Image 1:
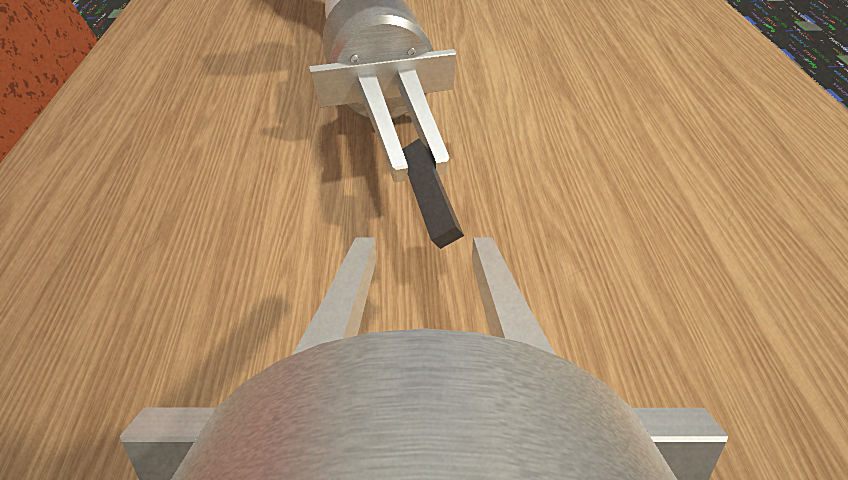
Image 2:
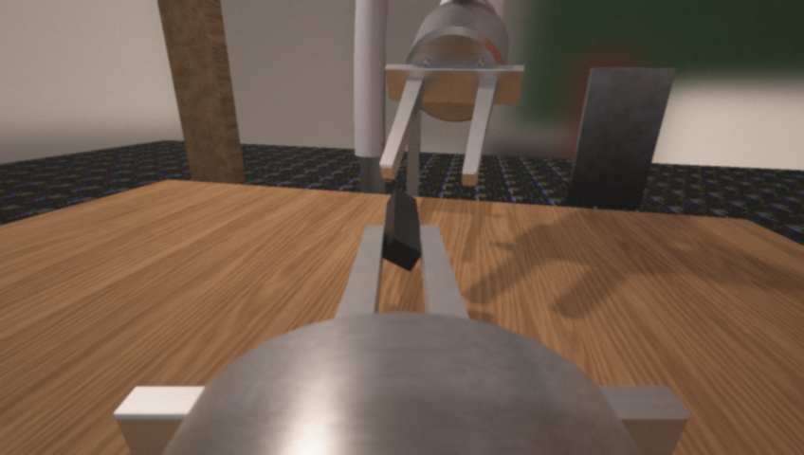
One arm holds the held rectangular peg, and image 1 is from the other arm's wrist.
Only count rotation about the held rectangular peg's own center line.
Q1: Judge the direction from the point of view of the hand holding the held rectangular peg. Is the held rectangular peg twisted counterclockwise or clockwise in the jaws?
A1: Clockwise
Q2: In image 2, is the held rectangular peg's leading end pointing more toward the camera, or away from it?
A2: Away
